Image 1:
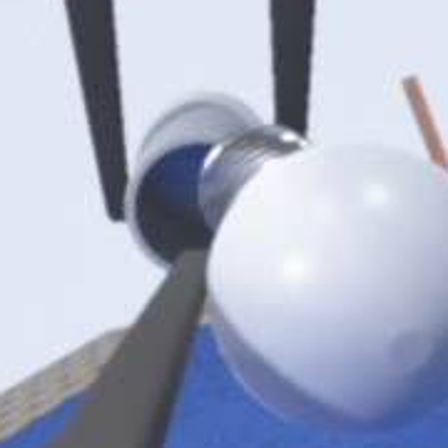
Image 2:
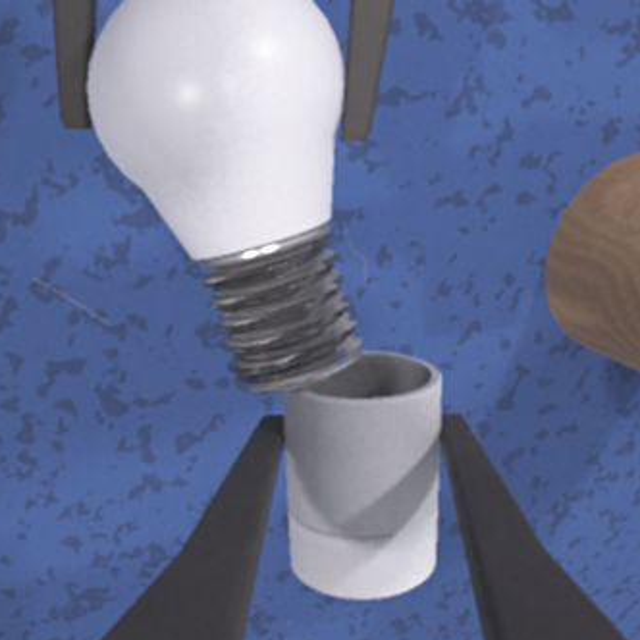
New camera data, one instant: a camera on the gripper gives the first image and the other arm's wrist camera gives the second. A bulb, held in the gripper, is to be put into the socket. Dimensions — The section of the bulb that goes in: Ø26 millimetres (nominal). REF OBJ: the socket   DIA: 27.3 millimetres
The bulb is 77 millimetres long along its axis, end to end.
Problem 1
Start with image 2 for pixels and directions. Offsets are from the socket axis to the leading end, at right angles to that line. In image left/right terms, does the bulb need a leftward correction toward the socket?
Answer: No
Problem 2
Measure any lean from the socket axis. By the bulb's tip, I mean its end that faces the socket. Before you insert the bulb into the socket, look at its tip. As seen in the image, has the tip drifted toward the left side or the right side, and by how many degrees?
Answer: The right side, 13.6 degrees
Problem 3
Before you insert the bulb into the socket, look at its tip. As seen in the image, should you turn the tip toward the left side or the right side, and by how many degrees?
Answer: The left side, 13.6 degrees
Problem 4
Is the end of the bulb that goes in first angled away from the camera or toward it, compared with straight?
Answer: toward
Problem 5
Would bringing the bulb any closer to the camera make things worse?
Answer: Yes
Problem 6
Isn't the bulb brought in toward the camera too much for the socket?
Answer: Yes
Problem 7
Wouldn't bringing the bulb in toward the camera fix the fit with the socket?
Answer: No
